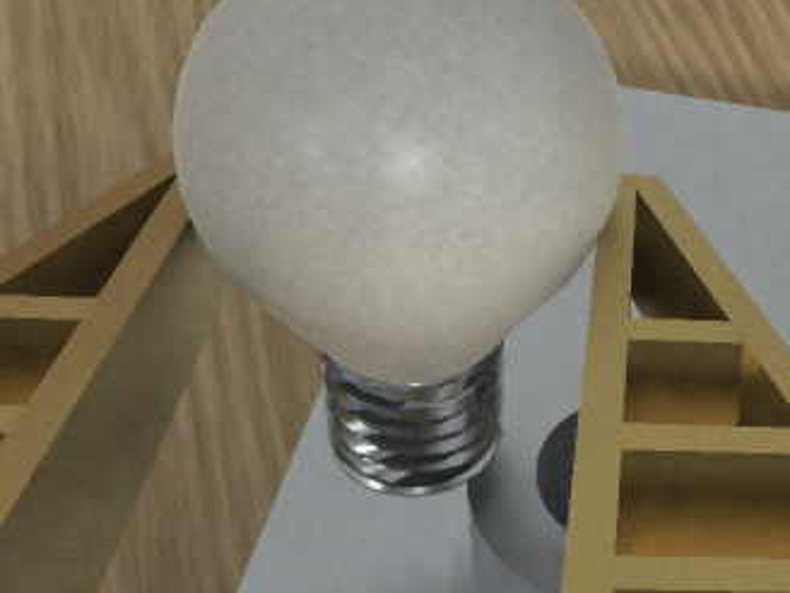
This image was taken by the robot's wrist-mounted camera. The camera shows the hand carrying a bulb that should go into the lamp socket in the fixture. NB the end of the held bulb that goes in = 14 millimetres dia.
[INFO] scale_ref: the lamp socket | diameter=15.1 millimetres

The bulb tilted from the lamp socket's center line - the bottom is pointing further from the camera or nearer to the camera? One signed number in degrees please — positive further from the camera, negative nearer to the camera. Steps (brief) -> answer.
If it were straight, the bulb would be seen about 37° from end-on
It's seen about 40° from end-on
Its tail end leans 40 - 37 = 3° further from the camera, so its bottom points nearer to the camera
Answer: -3

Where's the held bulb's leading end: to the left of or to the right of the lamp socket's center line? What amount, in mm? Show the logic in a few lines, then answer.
Bottom at x=417, y=433, lamp socket at x=627, y=470
Gap along the axis ≈ 3.0 mm
Pushed straight in, it lands at x=419, y=455
Its miss has a component of 207.8 px to the left
Scale that way ≈ 12.3 px/mm
Offset = 207.8 / 12.3 = 16.9 mm
Answer: 16.9 mm left

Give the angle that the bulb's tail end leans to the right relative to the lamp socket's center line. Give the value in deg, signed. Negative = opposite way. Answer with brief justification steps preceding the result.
Bottom at x=417, y=433
30 mm back along its center line: x=406, y=154
If it were straight, that would be at x=388, y=172
The difference has a component of 17.1 px to the right
At about 14.98 px/mm, that's 17.1 / 14.98 = 1.1 mm
Its tail end leans asin(1.1 / 30) = 2° that way, so its bottom points to the left
Answer: 2

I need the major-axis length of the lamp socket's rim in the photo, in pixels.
182

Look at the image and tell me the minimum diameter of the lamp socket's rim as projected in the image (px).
149

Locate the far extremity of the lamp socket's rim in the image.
x=621, y=398

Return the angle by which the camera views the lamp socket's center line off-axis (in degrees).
35

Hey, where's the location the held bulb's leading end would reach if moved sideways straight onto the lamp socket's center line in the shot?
x=628, y=448
